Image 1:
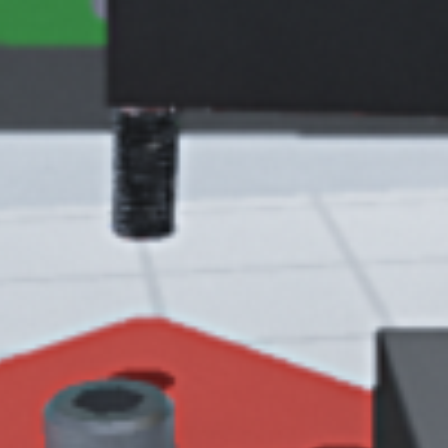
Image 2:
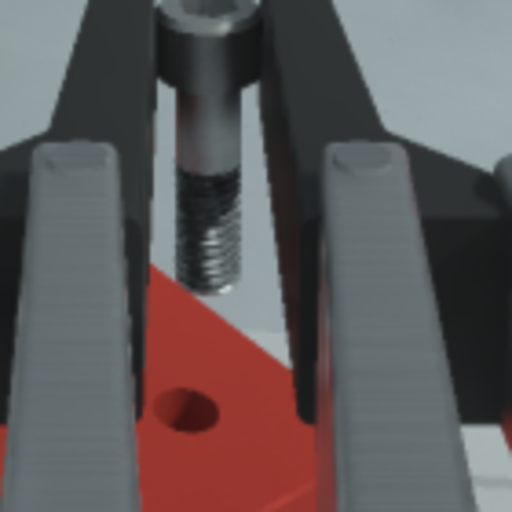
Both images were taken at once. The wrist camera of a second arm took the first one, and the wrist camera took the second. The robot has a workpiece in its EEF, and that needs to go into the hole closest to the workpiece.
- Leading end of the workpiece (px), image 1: [144, 229]
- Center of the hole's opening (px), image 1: [139, 381]
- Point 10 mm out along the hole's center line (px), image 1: [137, 300]
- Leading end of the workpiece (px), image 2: [207, 277]
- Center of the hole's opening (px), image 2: [186, 410]
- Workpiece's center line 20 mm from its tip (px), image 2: [208, 123]
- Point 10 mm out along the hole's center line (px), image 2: [197, 336]
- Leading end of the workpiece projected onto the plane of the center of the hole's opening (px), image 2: [187, 415]
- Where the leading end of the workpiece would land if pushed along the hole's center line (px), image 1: [148, 381]
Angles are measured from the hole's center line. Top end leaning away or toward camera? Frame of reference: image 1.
toward
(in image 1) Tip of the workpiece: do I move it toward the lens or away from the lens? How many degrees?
Toward the lens, 8°
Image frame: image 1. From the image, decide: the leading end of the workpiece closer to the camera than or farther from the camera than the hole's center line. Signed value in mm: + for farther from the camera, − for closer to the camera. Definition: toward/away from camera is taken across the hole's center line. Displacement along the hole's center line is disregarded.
0
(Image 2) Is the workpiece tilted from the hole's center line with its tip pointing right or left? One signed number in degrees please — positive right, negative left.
+7
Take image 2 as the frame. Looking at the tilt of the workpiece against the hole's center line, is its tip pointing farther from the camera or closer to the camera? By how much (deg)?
3° farther
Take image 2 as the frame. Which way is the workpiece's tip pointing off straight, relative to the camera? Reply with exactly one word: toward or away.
away
